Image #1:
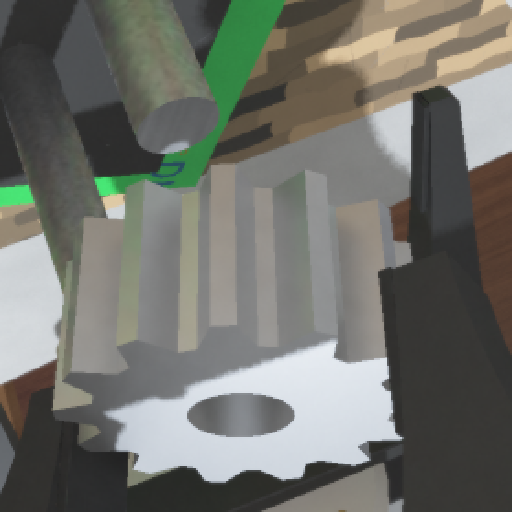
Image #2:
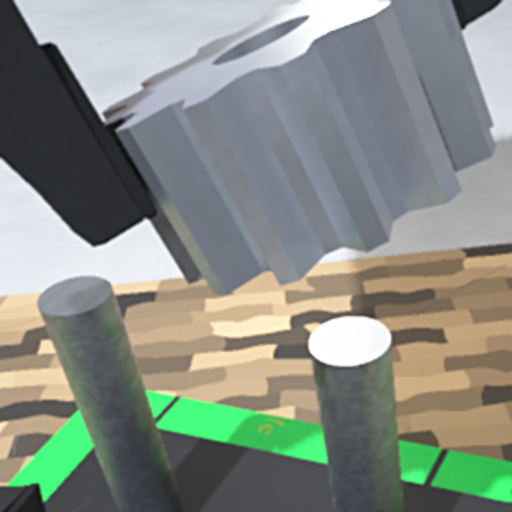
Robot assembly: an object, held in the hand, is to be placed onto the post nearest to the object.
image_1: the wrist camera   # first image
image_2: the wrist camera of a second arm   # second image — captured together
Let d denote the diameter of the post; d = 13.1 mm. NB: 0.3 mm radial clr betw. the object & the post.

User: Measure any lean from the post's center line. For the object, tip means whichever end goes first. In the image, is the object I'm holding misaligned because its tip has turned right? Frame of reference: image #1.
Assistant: Yes

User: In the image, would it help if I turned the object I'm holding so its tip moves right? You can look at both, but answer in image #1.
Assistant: No

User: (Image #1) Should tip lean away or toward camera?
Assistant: toward

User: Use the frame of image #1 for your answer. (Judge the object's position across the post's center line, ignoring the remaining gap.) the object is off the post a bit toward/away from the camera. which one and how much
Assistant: away, 1.0 mm

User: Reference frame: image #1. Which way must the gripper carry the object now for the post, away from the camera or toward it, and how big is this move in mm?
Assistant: Toward the camera, 1.0 mm.

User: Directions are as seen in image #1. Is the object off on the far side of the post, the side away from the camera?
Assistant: Yes
